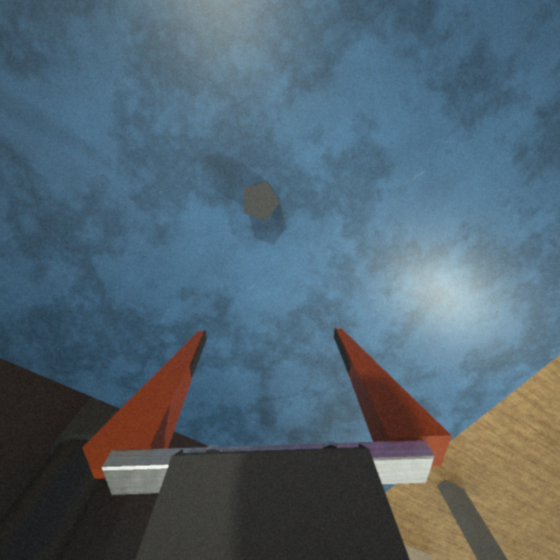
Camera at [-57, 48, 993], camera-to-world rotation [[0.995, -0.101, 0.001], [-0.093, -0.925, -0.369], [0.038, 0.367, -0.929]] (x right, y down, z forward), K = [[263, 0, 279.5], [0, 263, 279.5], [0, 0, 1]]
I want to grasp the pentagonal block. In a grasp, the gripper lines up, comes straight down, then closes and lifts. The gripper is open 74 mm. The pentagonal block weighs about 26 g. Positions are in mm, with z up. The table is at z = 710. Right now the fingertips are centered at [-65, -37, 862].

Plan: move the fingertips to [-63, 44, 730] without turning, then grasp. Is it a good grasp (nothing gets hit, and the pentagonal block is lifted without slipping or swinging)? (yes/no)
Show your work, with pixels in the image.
Open fingertips: [223, 180] and [302, 181]
Their height above the table: 20 mm
Way in: clear.
The fingers overlap it by 17 mm from their tips.
They meet a corner or a slope.
That's too steep for friction to hold.
Answer: no
